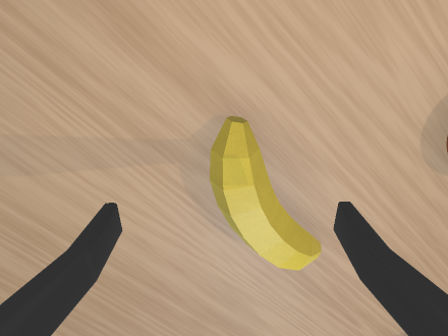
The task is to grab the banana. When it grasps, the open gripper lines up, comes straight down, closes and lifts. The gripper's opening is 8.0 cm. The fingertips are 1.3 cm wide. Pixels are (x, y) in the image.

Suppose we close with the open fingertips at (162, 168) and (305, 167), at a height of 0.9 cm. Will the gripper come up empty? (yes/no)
no
